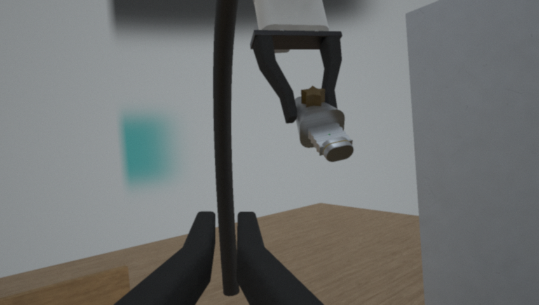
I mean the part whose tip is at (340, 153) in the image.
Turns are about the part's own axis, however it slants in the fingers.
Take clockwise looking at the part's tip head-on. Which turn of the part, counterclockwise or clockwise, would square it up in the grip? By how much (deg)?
clockwise, 9.1°
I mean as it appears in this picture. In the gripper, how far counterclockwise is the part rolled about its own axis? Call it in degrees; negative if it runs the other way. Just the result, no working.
9.1
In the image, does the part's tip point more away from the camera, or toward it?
toward
